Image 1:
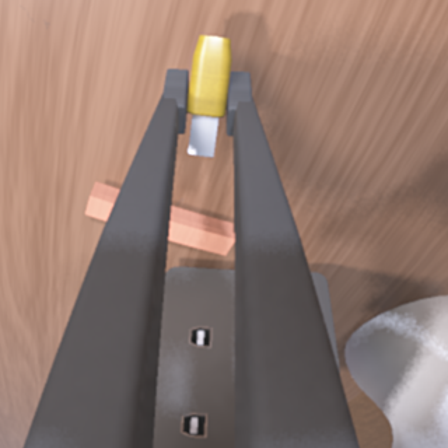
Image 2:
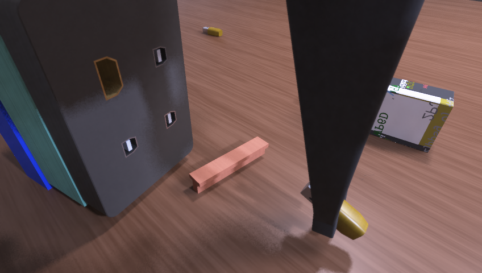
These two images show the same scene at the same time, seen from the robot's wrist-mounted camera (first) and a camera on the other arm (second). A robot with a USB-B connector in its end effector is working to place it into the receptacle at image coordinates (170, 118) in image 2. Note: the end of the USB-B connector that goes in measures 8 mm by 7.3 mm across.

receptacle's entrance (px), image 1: (200, 336)
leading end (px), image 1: (200, 152)
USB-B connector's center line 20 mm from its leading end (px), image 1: (208, 85)
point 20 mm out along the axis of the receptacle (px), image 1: (201, 312)
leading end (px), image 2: (306, 185)
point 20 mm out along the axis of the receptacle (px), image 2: (196, 128)
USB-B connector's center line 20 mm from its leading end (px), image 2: (337, 212)
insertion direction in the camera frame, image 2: [-0.86, -0.32, 0.40]
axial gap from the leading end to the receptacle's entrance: 88.3 mm
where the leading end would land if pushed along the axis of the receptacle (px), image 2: (176, 132)
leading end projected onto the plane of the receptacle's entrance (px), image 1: (195, 311)

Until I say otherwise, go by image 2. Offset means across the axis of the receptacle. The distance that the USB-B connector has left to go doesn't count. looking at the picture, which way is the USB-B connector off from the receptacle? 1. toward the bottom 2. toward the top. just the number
1

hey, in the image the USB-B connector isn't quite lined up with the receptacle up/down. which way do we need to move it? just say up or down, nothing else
up

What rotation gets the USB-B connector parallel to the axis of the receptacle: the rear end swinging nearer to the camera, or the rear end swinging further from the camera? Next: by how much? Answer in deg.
15° nearer

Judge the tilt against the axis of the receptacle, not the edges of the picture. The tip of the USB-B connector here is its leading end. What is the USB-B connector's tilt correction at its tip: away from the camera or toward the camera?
The tip needs 15° away from the camera.

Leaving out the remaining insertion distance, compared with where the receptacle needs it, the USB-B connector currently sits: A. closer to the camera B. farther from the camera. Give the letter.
B

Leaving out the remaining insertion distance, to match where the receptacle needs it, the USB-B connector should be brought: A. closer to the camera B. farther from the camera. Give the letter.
A

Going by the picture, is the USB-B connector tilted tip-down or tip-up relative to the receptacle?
tip-up

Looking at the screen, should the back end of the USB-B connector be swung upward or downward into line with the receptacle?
upward
